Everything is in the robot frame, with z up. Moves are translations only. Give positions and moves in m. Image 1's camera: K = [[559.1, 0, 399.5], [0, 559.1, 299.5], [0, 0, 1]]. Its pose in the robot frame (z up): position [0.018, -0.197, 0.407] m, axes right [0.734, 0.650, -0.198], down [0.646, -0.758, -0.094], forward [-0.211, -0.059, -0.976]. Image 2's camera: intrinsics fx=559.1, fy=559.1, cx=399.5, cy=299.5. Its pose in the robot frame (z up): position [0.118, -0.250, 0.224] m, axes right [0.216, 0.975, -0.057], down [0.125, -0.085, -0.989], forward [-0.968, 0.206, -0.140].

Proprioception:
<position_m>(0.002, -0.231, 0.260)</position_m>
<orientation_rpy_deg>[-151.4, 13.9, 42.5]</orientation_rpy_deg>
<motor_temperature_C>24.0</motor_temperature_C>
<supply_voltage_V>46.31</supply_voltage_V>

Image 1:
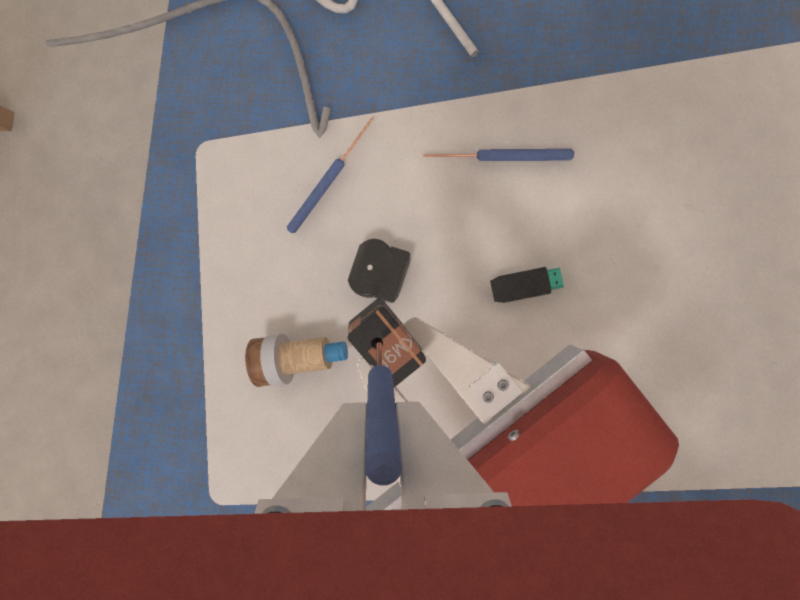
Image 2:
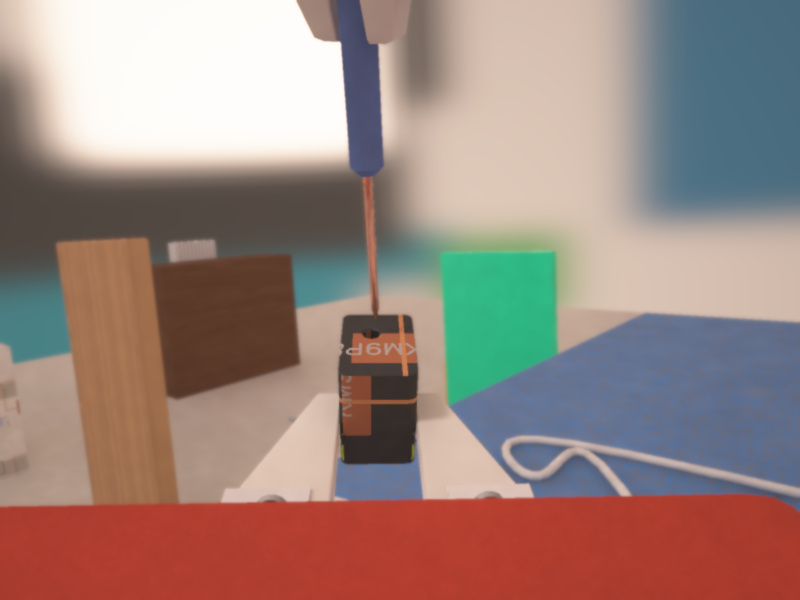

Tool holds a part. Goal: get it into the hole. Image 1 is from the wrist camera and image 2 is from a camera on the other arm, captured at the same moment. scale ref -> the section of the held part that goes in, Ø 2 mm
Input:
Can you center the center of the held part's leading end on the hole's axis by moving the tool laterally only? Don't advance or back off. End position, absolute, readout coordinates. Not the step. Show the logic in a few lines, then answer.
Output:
Now at (0.002, -0.231, 0.260)
Move by (0.000, -0.001, 0.000)
x: 0.002 + 0.000 = 0.002
y: -0.231 - 0.001 = -0.232
z: 0.260 + 0.000 = 0.260
So: (0.002, -0.232, 0.260)

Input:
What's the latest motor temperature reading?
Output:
24.0 C
